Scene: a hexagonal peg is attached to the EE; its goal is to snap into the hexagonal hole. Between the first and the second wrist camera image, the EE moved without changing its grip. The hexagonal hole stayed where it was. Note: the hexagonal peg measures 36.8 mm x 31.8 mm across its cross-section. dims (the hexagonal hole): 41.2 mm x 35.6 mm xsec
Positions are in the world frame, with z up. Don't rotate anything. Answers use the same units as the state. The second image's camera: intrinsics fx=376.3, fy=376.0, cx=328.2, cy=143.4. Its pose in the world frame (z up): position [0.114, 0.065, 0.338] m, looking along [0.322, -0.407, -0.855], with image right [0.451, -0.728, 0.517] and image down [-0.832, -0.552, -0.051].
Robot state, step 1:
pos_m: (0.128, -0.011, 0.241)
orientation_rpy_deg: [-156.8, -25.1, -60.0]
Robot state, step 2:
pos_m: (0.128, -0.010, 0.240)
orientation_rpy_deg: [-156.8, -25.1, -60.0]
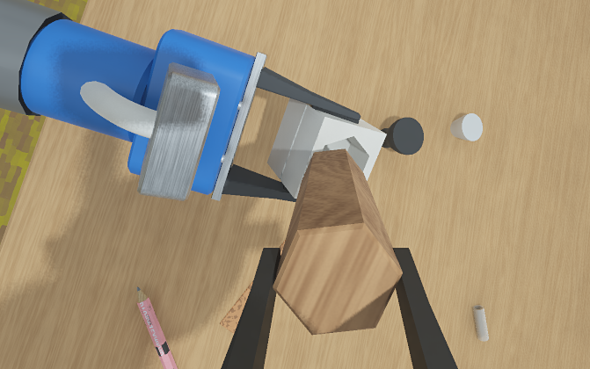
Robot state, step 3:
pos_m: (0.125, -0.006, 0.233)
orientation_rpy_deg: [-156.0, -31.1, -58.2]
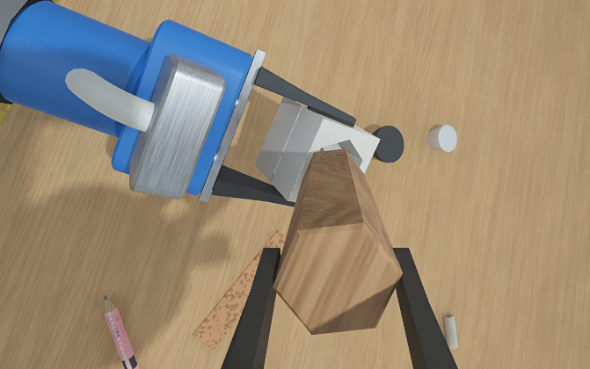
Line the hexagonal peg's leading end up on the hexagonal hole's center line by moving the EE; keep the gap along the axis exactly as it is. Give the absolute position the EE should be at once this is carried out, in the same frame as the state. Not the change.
(0.130, -0.015, 0.232)
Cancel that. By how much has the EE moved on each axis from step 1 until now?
(-0.003, 0.005, -0.008)
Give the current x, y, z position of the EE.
(0.125, -0.006, 0.233)
